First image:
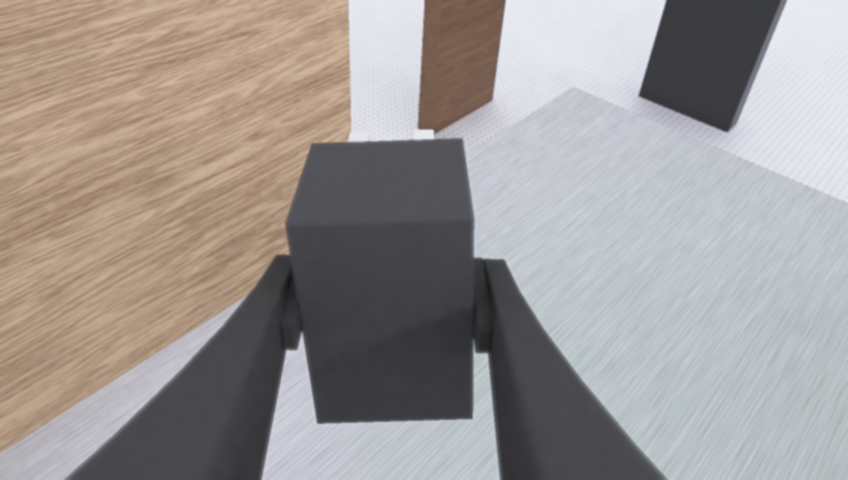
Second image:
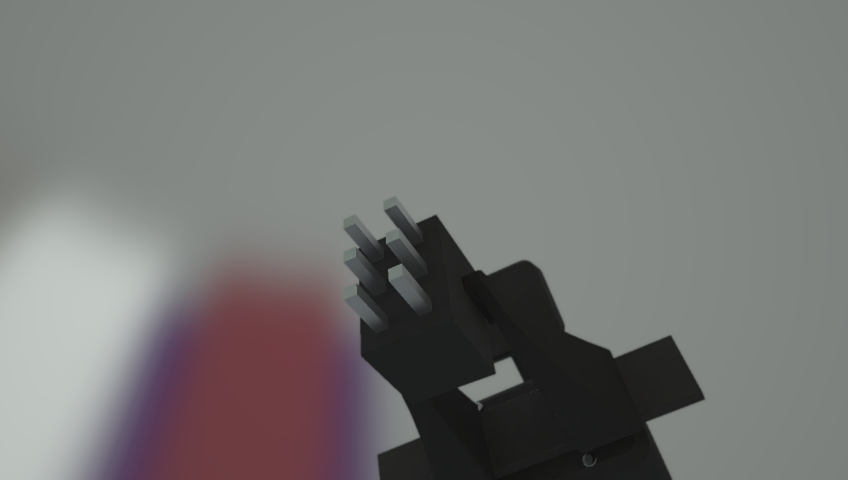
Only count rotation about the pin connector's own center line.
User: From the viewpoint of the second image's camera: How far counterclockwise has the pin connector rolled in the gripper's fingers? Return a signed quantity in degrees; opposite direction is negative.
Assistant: -4
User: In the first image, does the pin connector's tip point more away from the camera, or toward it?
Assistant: Away
